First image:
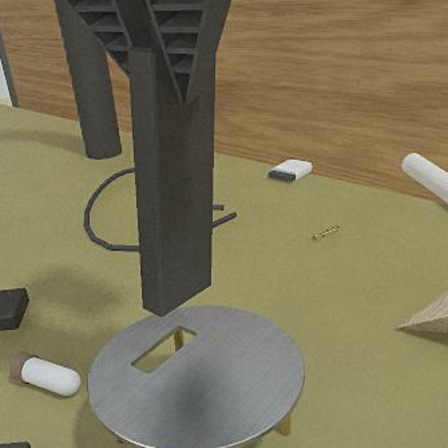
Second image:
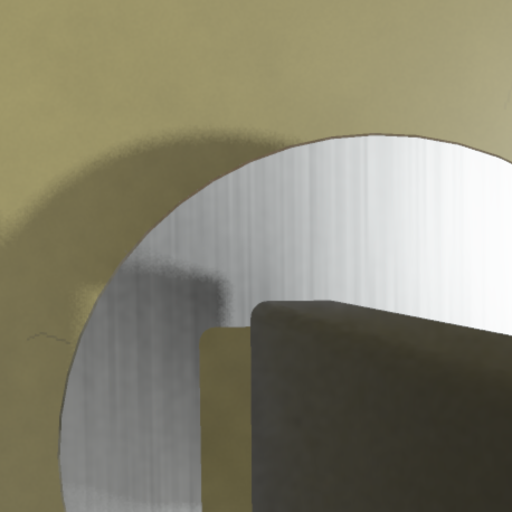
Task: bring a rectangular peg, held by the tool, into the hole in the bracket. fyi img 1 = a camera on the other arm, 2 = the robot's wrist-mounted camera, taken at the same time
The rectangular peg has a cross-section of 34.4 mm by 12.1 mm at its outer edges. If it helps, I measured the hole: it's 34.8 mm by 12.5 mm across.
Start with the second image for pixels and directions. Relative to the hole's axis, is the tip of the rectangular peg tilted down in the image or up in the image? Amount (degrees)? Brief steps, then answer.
Tip at (298,439)
30 mm back along its center line: (344,487)
If it were straight, that would be at (327,508)
The difference has a component of 20.5 px up in the image
At about 10.15 px/mm, that's 20.5 / 10.15 = 2.0 mm
Its back end leans asin(2.0 / 30) = 4° that way, so its tip points down in the image
Final answer: down, 4°

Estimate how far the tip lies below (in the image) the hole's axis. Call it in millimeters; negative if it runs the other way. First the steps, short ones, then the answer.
Tip at (298,439), hole at (243,444)
Gap along the axis ≈ 26.1 mm
Pushed straight in, it lands at (282,399)
Its miss has a component of 45.1 px up in the image
Scale that way ≈ 6.73 px/mm
Offset = 45.1 / 6.73 = 6.7 mm
Final answer: -6.7

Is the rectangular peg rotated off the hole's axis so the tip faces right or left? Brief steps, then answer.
Tip at (298,439)
30 mm back along its center line: (344,487)
If it were straight, that would be at (327,508)
The difference has a component of 16.3 px right
At about 10.31 px/mm, that's 16.3 / 10.31 = 1.6 mm
Its back end leans asin(1.6 / 30) = 3° that way, so its tip points left
Final answer: left

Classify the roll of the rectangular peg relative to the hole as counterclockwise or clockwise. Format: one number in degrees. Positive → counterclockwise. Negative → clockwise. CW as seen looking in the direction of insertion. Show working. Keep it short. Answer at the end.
Across its tip, its midline runs from (260,439) to (337,438)
Matched to the hole, that would run from (260,440) to (337,438)
So it's rolled about 1° clockwise
Final answer: -1

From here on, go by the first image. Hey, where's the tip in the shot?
(178,297)

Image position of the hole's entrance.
(164,348)

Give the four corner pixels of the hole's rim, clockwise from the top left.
(128,364), (178,324), (198,333), (149,374)

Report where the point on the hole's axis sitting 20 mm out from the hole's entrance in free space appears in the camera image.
(159,312)

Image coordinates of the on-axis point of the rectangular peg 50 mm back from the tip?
(176,187)

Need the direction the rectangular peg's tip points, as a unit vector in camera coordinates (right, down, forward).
[-0.02, 0.86, 0.51]

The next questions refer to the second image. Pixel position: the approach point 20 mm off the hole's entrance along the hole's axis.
(249,479)

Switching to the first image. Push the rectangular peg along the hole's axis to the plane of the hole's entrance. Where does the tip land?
(183,344)
